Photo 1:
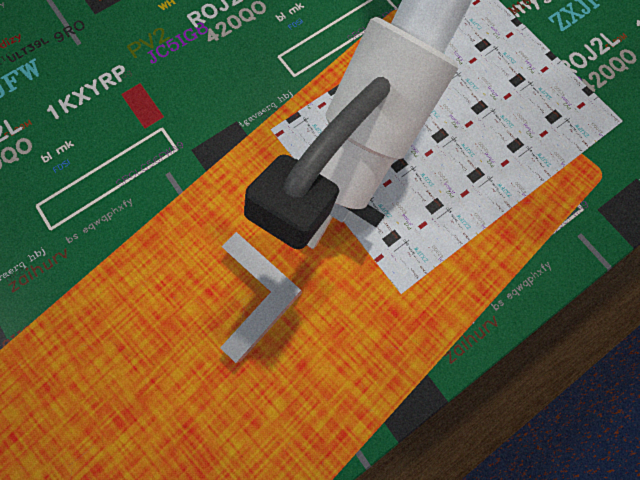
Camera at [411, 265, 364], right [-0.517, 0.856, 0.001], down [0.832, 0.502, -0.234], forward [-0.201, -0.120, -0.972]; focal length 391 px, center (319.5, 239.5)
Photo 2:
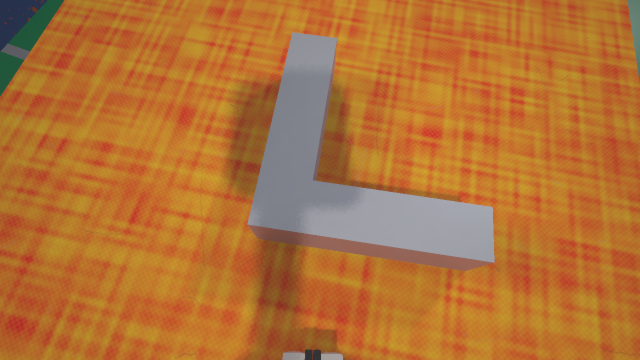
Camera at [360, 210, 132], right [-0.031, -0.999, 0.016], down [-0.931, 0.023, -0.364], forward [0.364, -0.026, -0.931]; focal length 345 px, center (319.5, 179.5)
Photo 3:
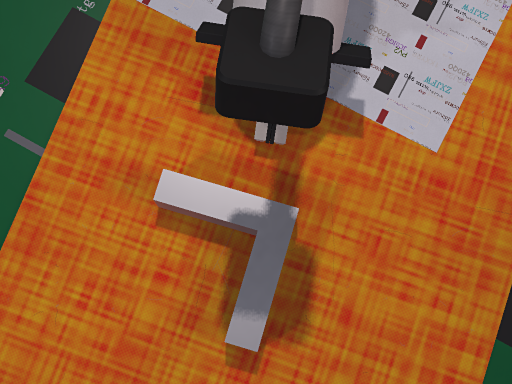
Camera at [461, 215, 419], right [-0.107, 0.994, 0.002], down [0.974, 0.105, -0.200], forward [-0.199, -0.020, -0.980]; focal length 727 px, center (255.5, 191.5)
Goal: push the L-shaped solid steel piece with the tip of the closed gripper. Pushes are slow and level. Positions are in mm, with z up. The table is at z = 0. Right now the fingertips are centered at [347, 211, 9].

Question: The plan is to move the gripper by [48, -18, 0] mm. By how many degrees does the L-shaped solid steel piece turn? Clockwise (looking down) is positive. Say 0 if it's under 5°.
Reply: -9

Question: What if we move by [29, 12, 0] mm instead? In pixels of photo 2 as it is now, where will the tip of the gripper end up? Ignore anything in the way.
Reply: [275, 265]
